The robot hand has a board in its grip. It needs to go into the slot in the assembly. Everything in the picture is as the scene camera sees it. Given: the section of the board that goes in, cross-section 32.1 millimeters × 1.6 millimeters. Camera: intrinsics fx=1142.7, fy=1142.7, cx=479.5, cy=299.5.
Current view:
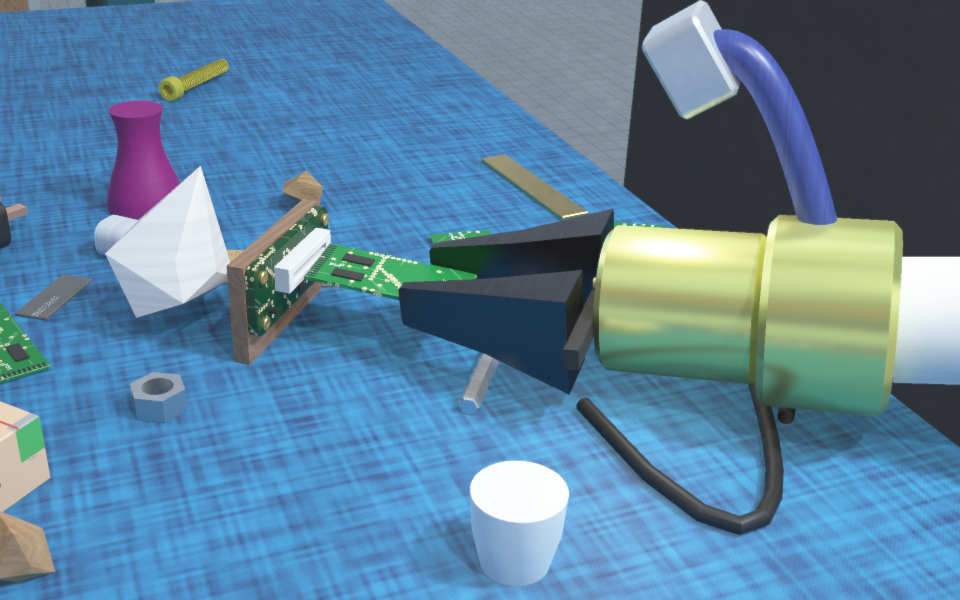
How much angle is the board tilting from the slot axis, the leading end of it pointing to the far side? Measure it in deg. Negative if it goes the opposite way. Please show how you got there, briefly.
If it were straight, the board would be seen about 67° from end-on
It's seen about 74° from end-on
Its back end leans 74 - 67 = 7° to the far side, so its leading end points to the near side
=> -7

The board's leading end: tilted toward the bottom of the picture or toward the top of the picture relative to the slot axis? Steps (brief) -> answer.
Leading end at (317, 260)
30 mm back along its center line: (383, 275)
If it were straight, that would be at (382, 272)
The difference has a component of 2.6 px toward the bottom of the picture
At about 2.35 px/mm, that's 2.6 / 2.35 = 1.1 mm
Its back end leans asin(1.1 / 30) = 2° that way, so its leading end points toward the top of the picture
=> Up

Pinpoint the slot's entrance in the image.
(311, 260)

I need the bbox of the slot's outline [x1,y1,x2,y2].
[294, 241, 327, 281]

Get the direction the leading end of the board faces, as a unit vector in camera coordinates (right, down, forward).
[-0.97, -0.21, 0.14]

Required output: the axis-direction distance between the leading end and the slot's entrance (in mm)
2.9 mm
